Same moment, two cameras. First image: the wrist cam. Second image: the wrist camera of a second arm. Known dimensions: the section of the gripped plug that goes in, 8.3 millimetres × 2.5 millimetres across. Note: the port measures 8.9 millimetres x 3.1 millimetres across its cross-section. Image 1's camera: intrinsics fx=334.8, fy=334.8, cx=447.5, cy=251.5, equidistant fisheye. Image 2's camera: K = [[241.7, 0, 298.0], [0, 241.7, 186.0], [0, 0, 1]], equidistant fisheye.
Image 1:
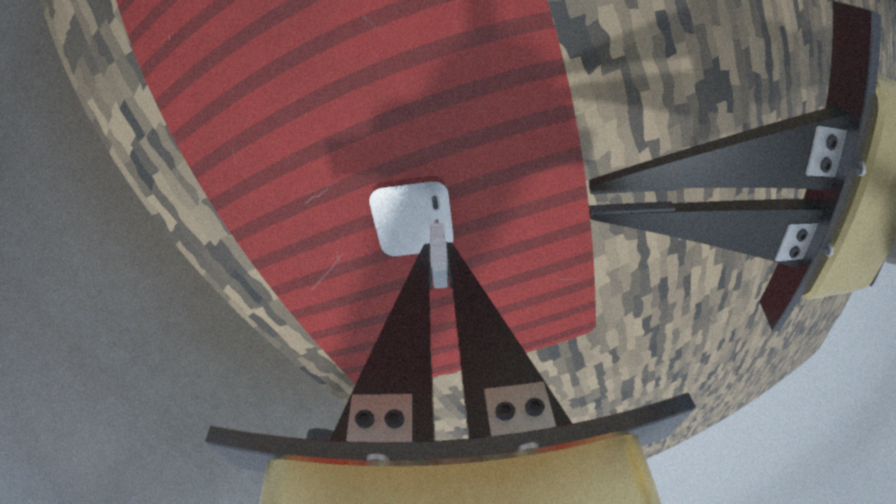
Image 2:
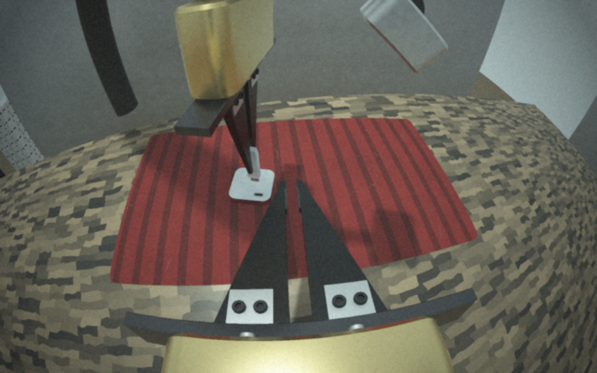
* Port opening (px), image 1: (435, 202)
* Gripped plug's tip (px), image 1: (436, 225)
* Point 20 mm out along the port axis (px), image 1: (436, 220)
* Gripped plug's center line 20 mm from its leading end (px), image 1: (438, 248)
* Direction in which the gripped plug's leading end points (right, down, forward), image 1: [-0.06, -0.57, 0.82]
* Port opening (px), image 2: (258, 194)
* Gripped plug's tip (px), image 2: (255, 180)
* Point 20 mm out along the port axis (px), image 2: (256, 182)
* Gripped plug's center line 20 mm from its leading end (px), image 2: (252, 166)
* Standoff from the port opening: 22.6 mm
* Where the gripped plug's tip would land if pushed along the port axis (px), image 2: (257, 194)
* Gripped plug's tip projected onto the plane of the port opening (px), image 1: (435, 205)
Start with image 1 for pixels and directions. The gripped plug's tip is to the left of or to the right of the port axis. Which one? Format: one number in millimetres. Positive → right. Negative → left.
0.2
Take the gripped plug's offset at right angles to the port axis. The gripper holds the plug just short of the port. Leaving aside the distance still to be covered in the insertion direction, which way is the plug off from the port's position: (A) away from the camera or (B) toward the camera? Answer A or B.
A
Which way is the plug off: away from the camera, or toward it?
away
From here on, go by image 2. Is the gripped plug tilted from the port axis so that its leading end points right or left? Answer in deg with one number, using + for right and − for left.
0.0
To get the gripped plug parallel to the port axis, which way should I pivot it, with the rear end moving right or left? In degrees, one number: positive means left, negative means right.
0.0
